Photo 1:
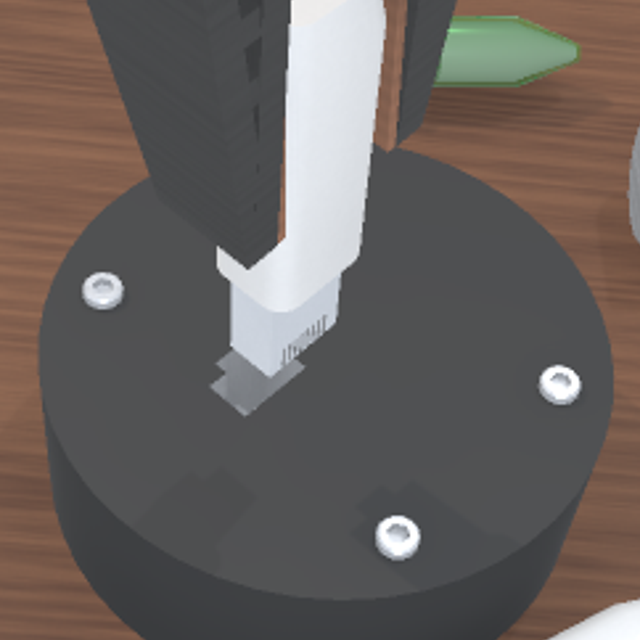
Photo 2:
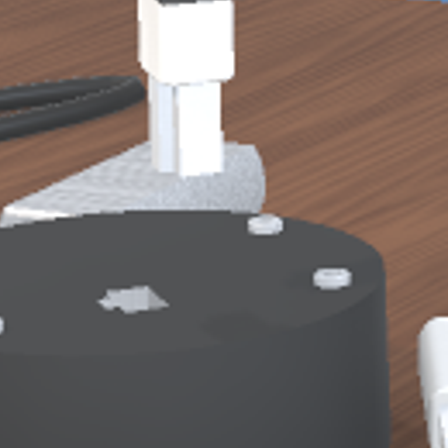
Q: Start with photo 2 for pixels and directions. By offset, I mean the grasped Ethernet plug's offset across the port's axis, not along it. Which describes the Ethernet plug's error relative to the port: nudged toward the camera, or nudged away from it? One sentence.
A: It's nudged toward the camera.
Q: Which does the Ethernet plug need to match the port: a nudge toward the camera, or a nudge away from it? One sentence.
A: It needs a nudge away from the camera.
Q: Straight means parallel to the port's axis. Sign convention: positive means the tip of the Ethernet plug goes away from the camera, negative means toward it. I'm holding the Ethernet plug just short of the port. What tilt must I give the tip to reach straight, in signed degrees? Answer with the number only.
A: -2
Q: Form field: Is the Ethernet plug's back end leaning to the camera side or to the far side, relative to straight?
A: The back end leans 2° to the camera side.
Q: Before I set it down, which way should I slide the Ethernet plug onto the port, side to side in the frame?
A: Left
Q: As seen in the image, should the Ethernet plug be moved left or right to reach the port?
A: Left
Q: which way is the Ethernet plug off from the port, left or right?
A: right
